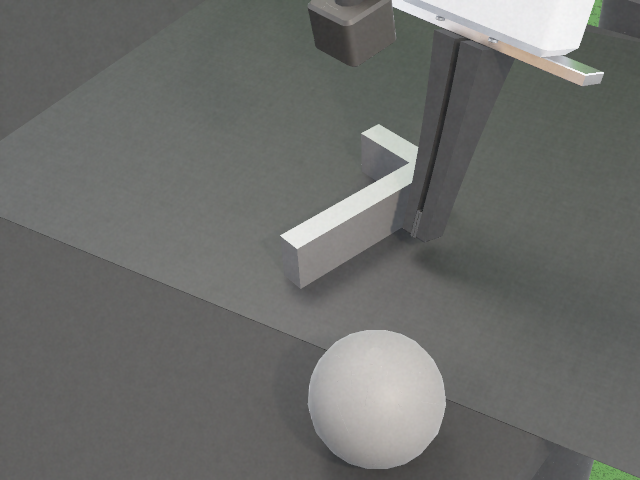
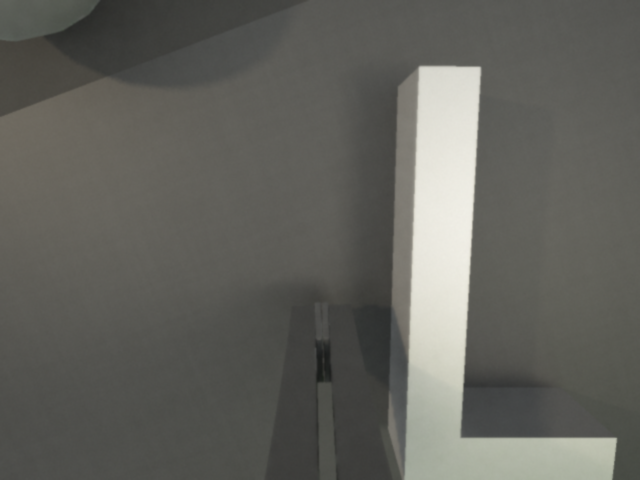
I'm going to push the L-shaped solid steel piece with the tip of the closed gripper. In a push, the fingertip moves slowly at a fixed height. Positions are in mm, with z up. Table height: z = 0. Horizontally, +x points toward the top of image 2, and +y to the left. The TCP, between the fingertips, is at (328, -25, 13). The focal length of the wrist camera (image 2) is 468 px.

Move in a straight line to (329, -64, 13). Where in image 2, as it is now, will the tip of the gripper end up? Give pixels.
(450, 321)

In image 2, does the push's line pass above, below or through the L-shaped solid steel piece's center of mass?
Through it

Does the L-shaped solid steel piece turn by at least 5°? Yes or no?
No

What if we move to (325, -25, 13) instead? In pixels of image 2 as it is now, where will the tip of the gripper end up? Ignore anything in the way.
(322, 331)
